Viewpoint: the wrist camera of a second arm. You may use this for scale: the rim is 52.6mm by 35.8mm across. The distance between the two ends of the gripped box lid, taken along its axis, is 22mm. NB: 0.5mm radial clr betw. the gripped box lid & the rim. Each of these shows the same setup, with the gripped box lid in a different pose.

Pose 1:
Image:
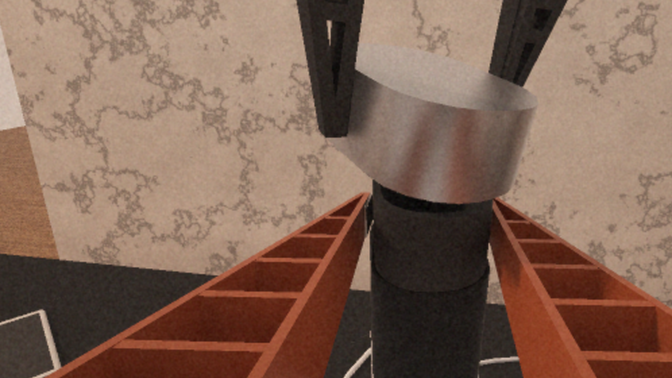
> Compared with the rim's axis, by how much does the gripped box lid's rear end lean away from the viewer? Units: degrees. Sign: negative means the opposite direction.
-3

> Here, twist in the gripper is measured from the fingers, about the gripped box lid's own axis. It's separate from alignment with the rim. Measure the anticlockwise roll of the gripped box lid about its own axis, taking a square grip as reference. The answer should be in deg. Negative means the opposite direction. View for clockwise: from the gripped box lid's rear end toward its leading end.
6

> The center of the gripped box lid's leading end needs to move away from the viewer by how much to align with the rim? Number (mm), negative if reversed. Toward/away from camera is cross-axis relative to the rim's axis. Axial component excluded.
16.3

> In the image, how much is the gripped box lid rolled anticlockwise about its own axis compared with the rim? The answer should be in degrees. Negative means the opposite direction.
29
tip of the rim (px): [428, 179]

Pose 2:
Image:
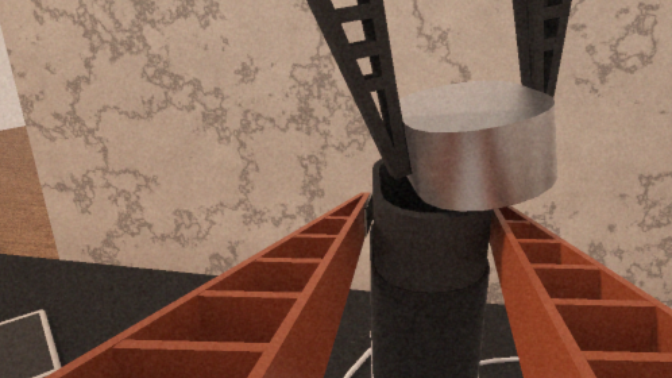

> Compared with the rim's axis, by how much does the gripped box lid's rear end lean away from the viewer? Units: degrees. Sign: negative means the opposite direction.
-1

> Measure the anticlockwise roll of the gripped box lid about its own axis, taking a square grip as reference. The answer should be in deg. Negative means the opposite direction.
-10

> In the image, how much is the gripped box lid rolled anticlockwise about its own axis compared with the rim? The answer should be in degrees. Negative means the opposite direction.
6
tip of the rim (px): [428, 179]

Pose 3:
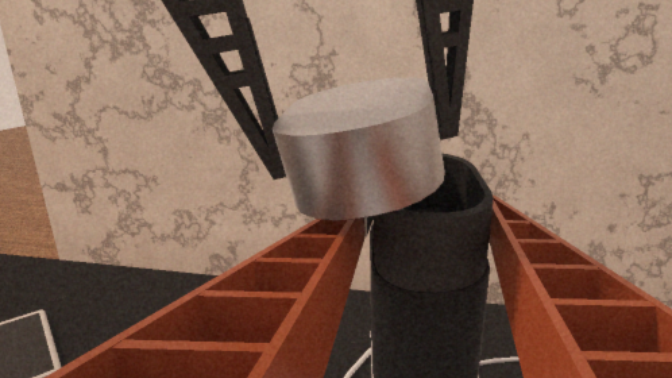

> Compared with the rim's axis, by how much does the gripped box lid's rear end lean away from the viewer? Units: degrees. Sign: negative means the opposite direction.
0

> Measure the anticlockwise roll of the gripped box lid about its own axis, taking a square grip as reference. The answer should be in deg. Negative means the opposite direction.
-12

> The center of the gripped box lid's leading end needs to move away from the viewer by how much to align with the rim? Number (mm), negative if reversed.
7.5

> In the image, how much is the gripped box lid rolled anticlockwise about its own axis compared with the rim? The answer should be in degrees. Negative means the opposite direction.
-4
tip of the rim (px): [428, 179]
